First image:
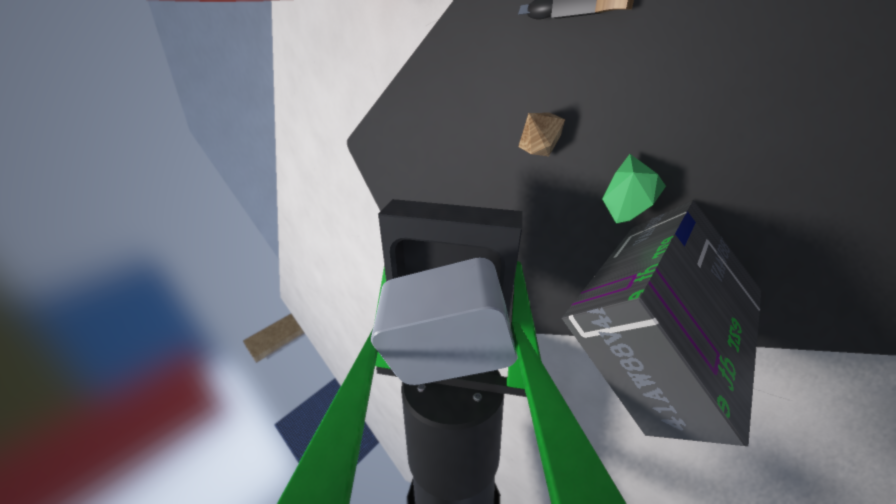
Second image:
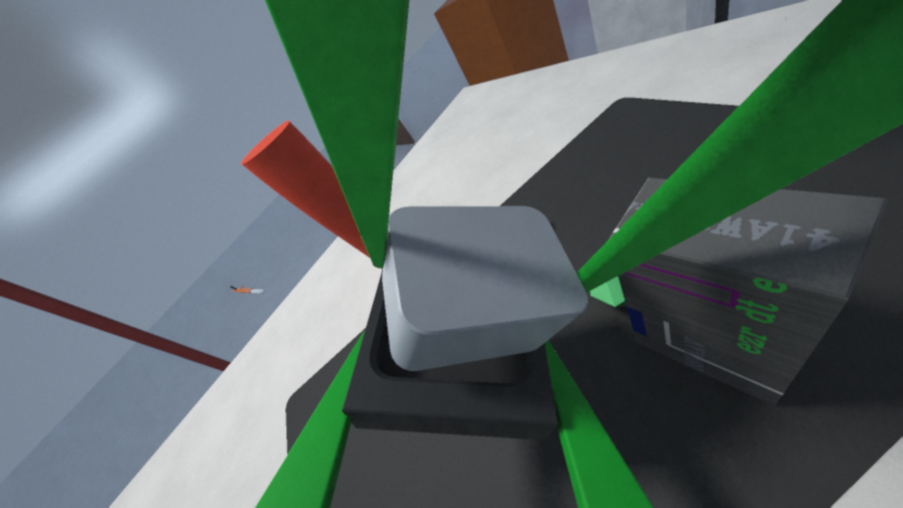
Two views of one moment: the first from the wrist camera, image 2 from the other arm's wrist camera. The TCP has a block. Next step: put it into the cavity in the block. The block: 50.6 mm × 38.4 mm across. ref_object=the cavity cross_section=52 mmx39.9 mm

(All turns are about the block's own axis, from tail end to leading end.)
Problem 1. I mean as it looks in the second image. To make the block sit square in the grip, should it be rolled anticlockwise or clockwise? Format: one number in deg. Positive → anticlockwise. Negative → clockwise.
-17
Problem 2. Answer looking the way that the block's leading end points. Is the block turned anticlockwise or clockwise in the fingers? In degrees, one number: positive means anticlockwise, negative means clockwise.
17
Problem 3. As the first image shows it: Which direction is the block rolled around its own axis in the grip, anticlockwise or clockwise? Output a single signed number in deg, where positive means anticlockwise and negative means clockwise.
17
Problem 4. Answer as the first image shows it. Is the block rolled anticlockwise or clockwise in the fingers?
anticlockwise
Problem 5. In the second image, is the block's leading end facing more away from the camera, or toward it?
away
